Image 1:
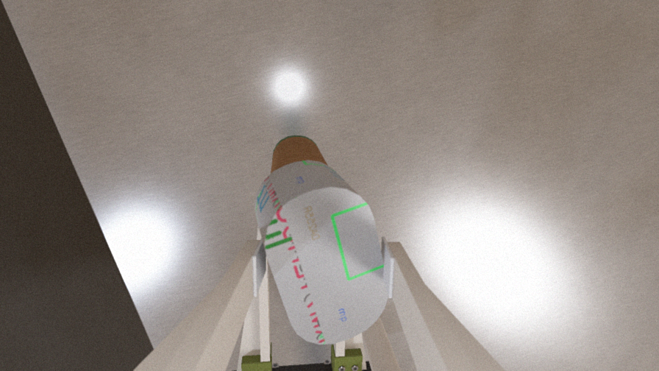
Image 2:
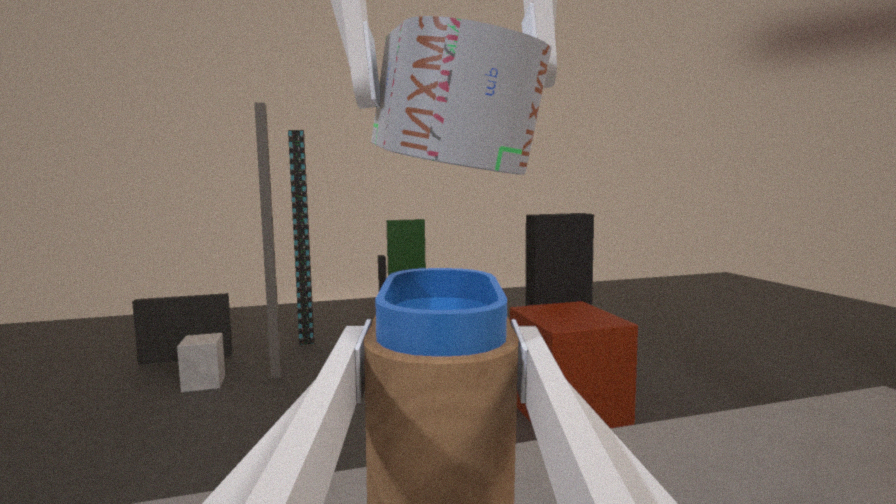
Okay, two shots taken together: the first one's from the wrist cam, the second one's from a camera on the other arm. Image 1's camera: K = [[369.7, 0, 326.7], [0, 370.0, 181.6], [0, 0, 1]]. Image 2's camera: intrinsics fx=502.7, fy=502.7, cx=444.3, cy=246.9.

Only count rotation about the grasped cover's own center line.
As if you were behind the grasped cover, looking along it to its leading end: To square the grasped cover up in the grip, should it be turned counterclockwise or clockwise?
Clockwise
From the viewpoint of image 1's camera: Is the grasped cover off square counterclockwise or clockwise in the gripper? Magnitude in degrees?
Counterclockwise, 15 degrees
